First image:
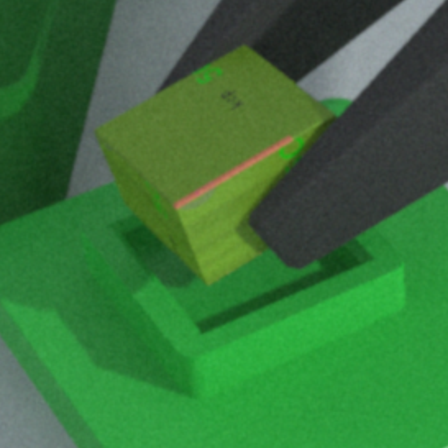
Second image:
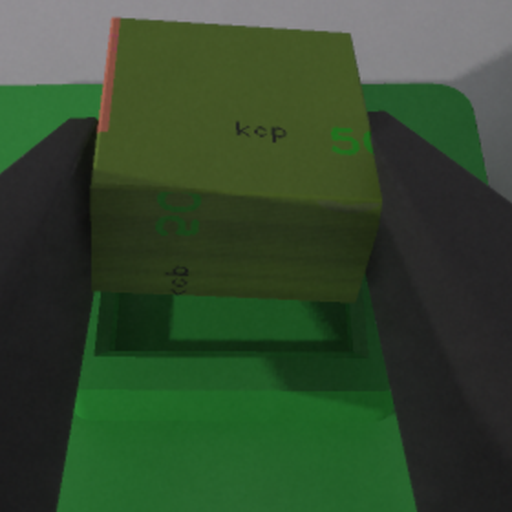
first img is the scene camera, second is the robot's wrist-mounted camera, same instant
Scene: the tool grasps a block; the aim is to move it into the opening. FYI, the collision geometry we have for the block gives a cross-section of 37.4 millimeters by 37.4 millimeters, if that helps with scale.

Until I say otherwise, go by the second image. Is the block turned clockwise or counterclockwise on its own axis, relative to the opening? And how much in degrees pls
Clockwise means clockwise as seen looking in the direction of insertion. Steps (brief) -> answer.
Across its lower end, its midline runs from (104, 198) to (337, 210)
Matched to the opening, that would run from (105, 196) to (337, 213)
So it's rolled about 2° counterclockwise
=> counterclockwise, 2°
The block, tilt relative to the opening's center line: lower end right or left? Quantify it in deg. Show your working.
Lower end at (222, 204)
20 mm back along its center line: (235, 105)
If it were straight, that would be at (219, 121)
The difference has a component of 16.2 px right
At about 7.16 px/mm, that's 16.2 / 7.16 = 2.3 mm
Its top leans asin(2.3 / 20) = 7° that way, so its lower end points left
=> left, 7°
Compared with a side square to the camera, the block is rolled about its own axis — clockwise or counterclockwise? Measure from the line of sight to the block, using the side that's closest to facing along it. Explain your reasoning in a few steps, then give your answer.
Across its lower end, its midline runs from (104, 198) to (337, 210)
Square to the camera, that would run from (106, 189) to (338, 220)
So it's rolled about 6° counterclockwise
=> counterclockwise
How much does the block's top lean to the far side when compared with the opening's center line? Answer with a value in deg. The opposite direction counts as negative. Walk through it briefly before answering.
If it were straight, the block would be seen about 35° from end-on
It's seen about 45° from end-on
Its top leans 45 - 35 = 10° to the far side, so its lower end points to the near side
=> 10
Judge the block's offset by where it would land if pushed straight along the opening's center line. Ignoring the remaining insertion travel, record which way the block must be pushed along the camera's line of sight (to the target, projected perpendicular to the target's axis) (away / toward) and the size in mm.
Away, 0.9 mm
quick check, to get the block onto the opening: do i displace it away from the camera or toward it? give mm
away from the camera, 0.9 mm
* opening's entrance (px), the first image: (239, 241)
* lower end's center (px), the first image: (241, 200)
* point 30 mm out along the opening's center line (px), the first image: (226, 129)
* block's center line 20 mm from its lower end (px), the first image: (213, 125)
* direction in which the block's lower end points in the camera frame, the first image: [0.22, 0.73, 0.65]
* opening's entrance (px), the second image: (231, 241)
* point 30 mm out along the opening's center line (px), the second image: (229, 125)
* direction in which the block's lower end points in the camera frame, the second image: [-0.09, 0.72, 0.69]
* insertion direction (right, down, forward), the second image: [0.02, 0.60, 0.80]
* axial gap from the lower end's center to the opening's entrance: 12.0 mm
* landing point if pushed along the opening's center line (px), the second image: (223, 246)
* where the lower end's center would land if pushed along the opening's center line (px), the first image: (246, 243)
